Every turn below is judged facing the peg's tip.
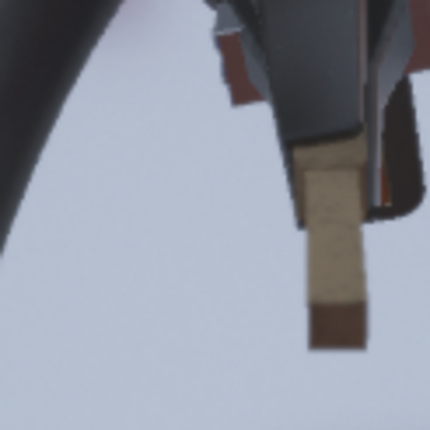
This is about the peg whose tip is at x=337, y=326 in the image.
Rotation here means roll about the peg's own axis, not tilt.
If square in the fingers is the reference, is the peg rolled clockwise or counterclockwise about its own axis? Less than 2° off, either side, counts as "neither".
Clockwise
